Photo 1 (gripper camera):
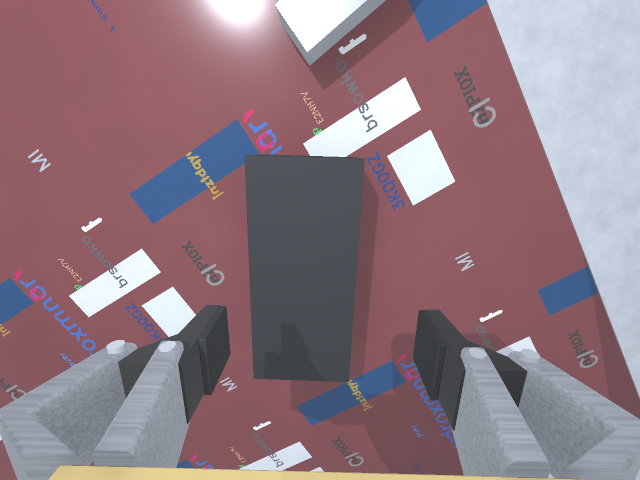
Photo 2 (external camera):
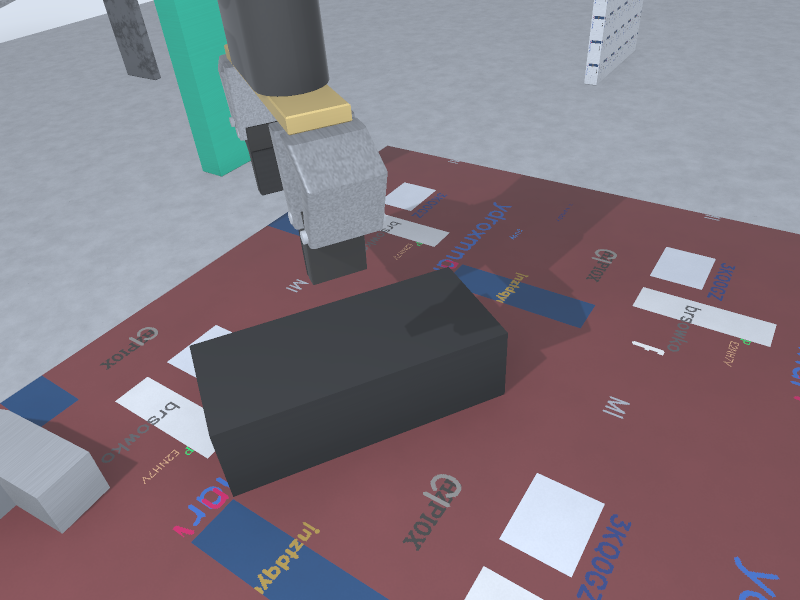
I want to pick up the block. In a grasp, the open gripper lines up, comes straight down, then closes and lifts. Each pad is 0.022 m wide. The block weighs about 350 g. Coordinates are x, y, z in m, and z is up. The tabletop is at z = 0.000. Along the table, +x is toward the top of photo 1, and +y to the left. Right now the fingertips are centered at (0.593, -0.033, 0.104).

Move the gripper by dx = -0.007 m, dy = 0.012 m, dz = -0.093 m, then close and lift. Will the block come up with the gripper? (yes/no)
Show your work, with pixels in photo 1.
Open fingertips: (253, 262) and (359, 264)
Their height above the table: 0.011 m
Way in: clear.
The fingers overlap it by 0.032 m from their tips.
Width at the pads: 0.063 m
Once gripped, the pads press on it head-on.
Weight: about 350 g
Center of mass: (304, 268), 0.000 m horizontally from the middle of where it's gripped
The pads can hold that.
Answer: yes

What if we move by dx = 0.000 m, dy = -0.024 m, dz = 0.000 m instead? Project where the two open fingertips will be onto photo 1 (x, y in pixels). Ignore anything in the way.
(289, 330) and (477, 334)

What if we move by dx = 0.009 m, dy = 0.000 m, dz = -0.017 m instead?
(238, 289) and (406, 293)

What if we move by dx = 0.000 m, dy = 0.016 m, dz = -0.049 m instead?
(228, 278) and (361, 281)

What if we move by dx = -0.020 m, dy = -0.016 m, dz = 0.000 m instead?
(270, 372) and (448, 376)

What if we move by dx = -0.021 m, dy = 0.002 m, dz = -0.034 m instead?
(249, 327) and (389, 330)

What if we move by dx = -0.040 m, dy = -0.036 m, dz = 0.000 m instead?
(319, 410) and (490, 414)

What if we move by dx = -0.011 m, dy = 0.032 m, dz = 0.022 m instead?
(119, 393) and (336, 399)

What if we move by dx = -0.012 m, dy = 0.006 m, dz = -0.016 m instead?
(228, 332) and (389, 336)
